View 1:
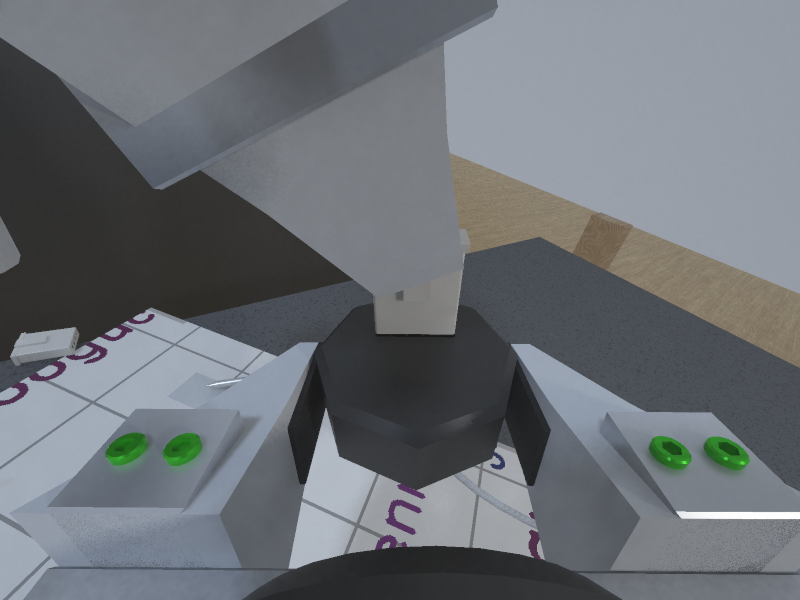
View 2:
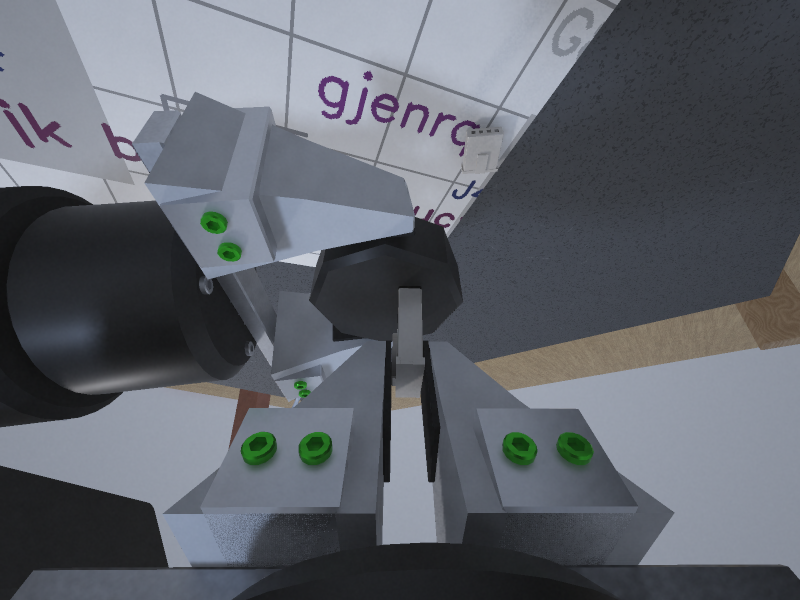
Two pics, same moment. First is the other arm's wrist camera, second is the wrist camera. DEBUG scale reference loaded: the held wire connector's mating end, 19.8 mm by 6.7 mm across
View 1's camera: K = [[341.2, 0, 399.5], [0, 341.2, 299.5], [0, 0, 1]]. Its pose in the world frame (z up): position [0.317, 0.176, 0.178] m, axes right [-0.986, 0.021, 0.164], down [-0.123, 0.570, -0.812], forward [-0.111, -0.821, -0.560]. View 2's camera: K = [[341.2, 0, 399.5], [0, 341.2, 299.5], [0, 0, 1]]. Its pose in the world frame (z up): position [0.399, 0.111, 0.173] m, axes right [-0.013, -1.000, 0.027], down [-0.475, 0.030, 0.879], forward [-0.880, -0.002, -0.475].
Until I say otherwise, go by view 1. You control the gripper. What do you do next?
It's lined up and straight, so guide it straight in.
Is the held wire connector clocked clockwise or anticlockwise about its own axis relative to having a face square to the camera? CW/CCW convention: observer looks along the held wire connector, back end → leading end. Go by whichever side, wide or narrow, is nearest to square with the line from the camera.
anticlockwise
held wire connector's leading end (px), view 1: (414, 326)
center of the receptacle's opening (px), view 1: (414, 327)
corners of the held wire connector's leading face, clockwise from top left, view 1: (377, 317), (451, 317), (454, 335), (375, 334)
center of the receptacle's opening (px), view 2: (408, 306)
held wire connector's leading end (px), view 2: (408, 307)
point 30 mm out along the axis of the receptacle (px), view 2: (411, 396)
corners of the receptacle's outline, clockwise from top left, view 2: (398, 285), (421, 286), (417, 323), (397, 323)
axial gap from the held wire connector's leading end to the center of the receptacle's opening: 0.6 mm
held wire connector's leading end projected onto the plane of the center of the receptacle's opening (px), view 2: (408, 306)
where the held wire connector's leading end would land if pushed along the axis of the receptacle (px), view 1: (414, 327)
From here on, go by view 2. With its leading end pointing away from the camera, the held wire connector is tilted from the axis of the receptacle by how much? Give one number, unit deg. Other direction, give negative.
0
